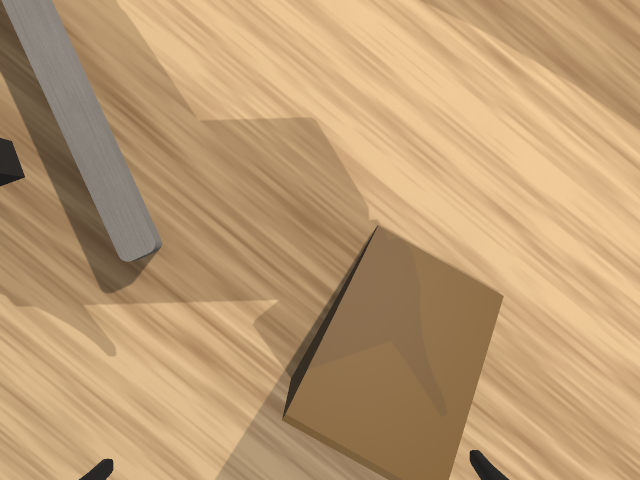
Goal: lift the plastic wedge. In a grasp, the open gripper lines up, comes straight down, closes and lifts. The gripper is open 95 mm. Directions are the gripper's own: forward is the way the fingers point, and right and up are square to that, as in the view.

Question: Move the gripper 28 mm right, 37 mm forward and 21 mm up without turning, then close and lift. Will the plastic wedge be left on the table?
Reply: No.

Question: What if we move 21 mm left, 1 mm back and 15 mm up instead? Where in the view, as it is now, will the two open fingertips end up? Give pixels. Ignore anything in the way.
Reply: [32, 412] and [390, 403]

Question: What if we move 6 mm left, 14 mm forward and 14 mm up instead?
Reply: [108, 397] and [435, 389]

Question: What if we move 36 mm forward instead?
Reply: [153, 419] and [441, 412]

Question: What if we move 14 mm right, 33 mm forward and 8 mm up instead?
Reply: [193, 396] and [487, 389]
